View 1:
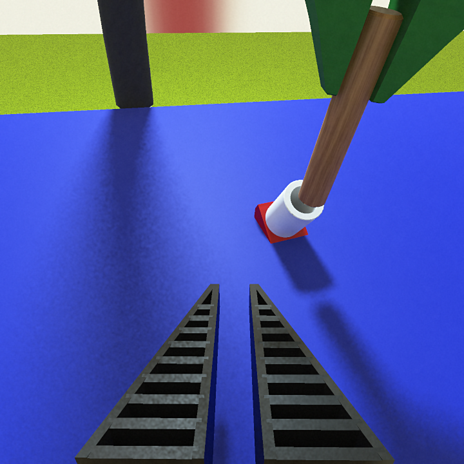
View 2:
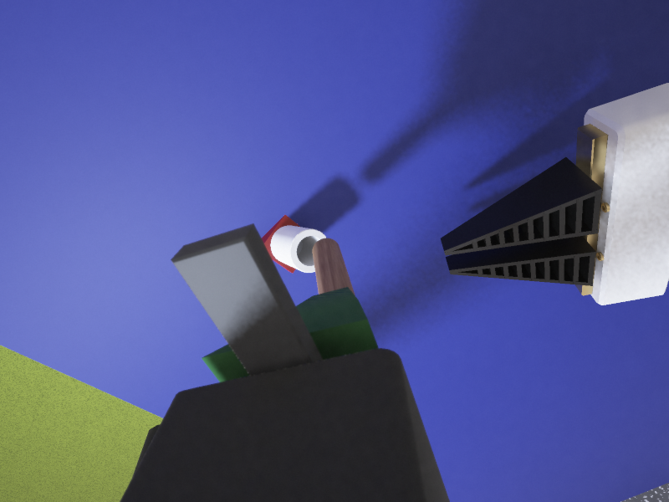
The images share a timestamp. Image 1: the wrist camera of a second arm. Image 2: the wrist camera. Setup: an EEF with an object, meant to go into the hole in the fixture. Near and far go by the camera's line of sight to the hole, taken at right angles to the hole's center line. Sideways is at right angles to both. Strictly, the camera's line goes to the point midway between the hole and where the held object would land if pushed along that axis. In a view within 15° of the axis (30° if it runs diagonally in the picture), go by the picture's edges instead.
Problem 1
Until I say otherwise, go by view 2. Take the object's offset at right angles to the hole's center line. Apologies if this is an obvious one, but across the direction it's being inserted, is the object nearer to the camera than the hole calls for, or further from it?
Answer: further
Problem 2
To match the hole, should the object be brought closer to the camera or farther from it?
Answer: Closer
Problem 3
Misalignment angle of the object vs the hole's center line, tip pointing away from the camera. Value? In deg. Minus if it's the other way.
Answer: 14
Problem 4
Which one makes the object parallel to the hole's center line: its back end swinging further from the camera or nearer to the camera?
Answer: Further
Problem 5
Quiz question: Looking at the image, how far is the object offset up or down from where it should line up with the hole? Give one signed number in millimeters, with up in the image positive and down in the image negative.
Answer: +3.2 mm
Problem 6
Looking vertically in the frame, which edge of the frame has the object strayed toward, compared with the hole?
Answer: The top edge
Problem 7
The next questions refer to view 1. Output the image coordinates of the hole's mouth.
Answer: (304, 199)
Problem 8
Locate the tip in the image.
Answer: (311, 199)
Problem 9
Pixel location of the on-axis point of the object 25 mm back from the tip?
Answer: (325, 161)
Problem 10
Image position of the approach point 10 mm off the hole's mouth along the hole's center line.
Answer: (311, 192)
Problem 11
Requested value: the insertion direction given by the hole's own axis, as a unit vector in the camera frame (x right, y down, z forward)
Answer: [-0.21, 0.30, 0.93]
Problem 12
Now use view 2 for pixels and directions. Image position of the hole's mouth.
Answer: (310, 251)
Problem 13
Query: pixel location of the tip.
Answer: (325, 249)
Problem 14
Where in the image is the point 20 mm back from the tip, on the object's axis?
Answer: (330, 266)
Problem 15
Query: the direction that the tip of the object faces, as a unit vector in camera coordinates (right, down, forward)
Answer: [-0.13, -0.44, 0.89]
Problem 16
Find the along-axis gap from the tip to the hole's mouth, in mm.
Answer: 10.9
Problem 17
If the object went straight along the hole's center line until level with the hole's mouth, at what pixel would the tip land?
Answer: (317, 247)
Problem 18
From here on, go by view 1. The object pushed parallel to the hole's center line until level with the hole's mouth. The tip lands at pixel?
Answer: (303, 206)
